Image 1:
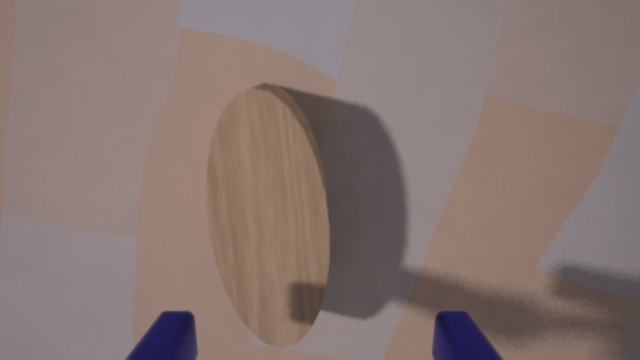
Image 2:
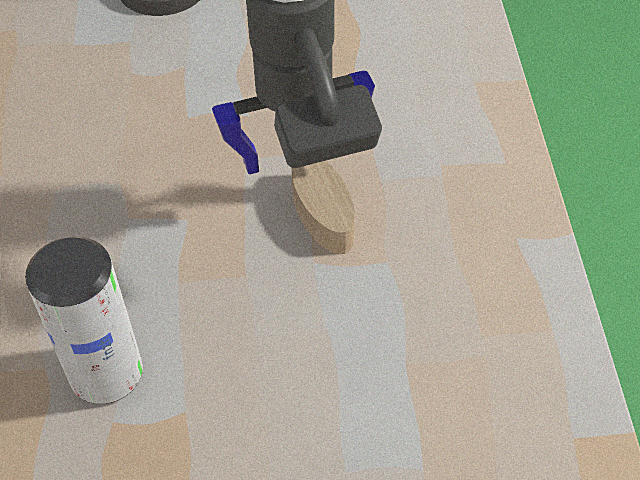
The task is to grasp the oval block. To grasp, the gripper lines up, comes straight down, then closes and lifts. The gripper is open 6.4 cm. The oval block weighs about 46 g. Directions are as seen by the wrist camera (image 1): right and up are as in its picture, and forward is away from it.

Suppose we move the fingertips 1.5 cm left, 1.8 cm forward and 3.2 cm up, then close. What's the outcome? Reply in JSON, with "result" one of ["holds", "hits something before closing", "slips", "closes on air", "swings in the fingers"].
{"result": "closes on air"}

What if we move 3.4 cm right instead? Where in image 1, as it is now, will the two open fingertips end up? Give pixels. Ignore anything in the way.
(322, 335) and (558, 335)
